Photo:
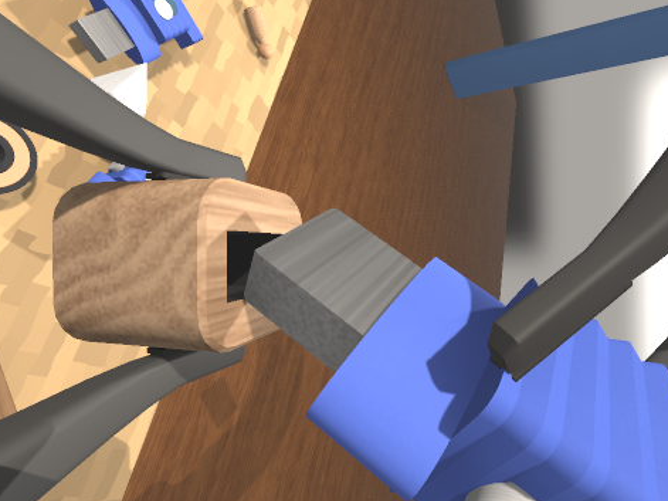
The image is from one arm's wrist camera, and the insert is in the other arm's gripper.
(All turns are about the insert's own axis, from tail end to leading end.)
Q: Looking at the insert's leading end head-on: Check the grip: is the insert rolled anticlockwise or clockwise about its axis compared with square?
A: Anticlockwise
